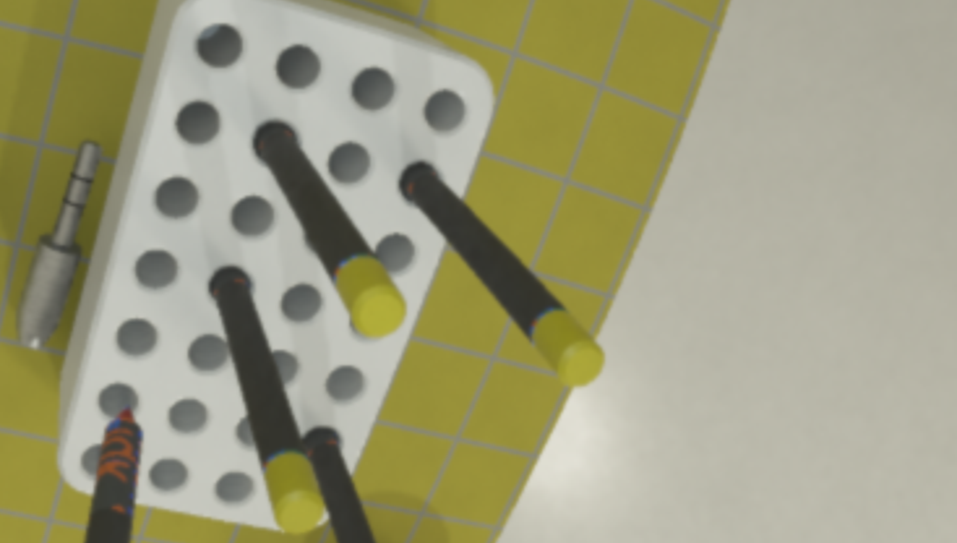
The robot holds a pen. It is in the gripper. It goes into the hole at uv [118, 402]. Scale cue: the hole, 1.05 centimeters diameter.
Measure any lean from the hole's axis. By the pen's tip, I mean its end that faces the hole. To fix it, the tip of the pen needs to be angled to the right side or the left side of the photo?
It needs to be angled to the left side.
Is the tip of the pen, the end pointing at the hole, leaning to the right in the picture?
Yes
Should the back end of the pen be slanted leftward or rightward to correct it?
It should be slanted rightward.
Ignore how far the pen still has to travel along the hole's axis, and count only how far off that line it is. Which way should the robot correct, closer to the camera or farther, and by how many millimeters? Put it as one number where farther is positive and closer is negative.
+12.4 mm
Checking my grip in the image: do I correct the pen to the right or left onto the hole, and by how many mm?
Left, 2.3 mm
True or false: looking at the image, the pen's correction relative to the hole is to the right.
False
